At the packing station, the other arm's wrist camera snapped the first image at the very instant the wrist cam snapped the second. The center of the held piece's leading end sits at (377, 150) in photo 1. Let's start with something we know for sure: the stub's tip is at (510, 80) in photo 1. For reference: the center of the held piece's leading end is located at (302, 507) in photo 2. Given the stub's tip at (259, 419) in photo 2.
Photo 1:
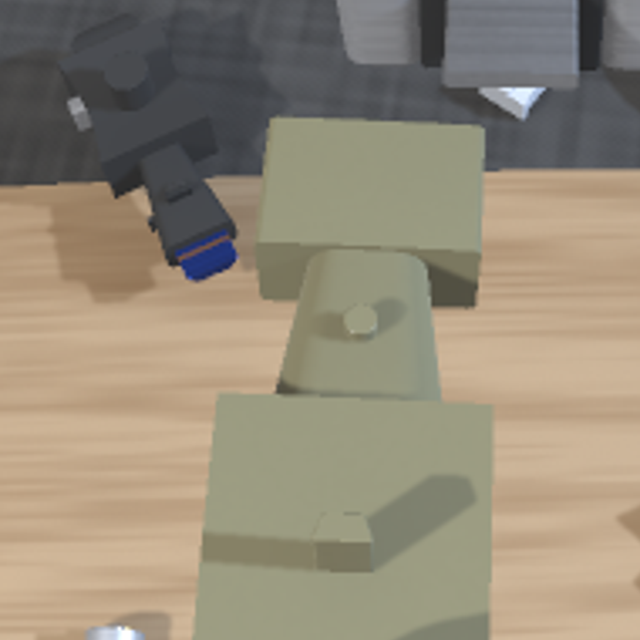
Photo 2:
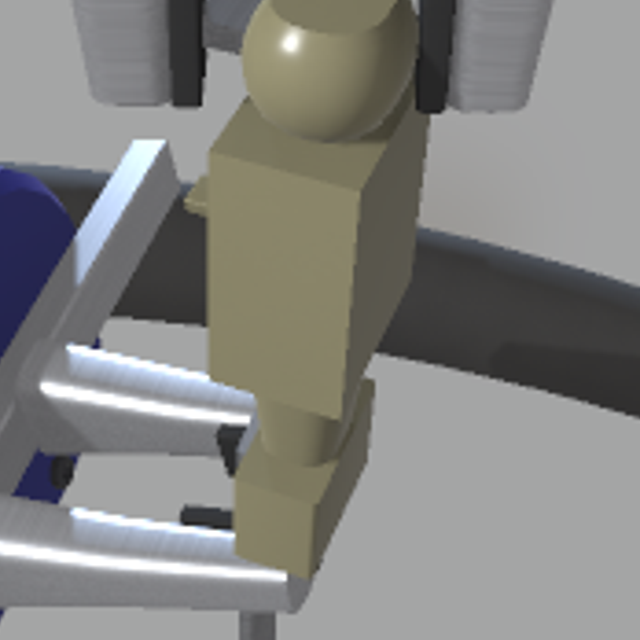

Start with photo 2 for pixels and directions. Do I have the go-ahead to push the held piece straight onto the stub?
Not yet. Twist the held piece 4° counterclockwise, as seen from its back end. Move the held piece 4.8 mm left and 13.0 mm to the far side. Then guide it straight on.

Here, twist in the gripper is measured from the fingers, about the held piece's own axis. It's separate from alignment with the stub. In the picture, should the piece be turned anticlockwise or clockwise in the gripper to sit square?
anticlockwise

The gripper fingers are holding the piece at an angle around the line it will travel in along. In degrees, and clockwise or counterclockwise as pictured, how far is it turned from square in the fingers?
20 degrees, clockwise

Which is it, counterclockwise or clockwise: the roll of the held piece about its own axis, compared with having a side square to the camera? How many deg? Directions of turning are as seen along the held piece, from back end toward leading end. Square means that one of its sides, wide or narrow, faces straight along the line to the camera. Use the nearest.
Clockwise, 18°
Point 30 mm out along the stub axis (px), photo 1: (504, 416)
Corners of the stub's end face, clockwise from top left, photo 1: (442, 72), (578, 74), (577, 88), (443, 86)
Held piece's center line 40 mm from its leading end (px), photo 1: (346, 606)
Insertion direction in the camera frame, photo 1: [0.00, -0.90, 0.44]
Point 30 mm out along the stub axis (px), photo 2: (260, 212)
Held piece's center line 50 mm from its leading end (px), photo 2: (326, 127)
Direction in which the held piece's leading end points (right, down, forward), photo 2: [-0.06, 0.60, 0.80]
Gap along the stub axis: 0.7 mm
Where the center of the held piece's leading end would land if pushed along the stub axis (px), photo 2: (301, 511)
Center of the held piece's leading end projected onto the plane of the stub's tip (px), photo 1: (377, 143)
